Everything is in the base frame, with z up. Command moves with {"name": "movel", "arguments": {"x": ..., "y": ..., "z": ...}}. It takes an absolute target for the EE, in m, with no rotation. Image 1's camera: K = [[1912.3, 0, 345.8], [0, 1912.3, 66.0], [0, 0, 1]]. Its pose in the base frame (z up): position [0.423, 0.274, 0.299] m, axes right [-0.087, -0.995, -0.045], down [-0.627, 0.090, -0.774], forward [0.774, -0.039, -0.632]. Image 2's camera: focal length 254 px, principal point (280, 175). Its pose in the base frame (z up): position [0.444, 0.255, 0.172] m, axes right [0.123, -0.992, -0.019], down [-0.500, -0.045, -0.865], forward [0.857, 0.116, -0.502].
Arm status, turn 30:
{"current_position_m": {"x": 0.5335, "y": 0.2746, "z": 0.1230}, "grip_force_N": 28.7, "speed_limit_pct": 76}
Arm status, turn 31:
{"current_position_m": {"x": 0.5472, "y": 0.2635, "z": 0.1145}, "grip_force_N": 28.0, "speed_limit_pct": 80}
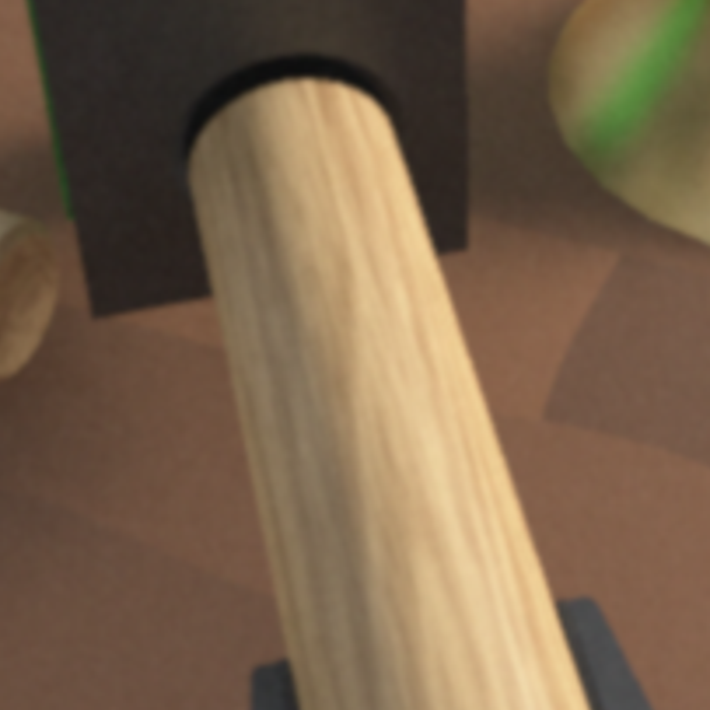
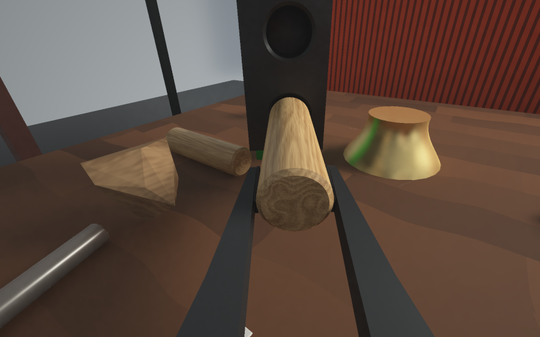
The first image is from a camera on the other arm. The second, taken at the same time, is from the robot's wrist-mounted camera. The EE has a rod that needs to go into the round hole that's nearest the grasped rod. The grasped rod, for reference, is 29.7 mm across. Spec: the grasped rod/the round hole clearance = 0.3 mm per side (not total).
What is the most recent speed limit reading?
80%

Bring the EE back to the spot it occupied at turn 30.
{"name": "movel", "arguments": {"x": 0.5335, "y": 0.2746, "z": 0.1230}}

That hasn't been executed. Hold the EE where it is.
{"name": "movel", "arguments": {"x": 0.5472, "y": 0.2635, "z": 0.1145}}

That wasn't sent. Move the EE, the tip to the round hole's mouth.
{"name": "movel", "arguments": {"x": 0.5488, "y": 0.2637, "z": 0.1144}}
